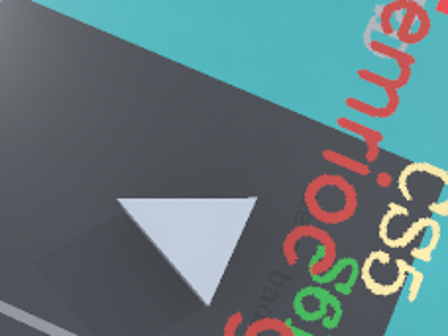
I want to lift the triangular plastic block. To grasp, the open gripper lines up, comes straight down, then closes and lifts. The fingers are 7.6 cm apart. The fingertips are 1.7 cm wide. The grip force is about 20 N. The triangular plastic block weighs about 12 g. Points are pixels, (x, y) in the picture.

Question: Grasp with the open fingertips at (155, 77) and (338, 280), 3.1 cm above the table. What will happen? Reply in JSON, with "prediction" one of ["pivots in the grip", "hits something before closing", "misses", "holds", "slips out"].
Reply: {"prediction": "misses"}
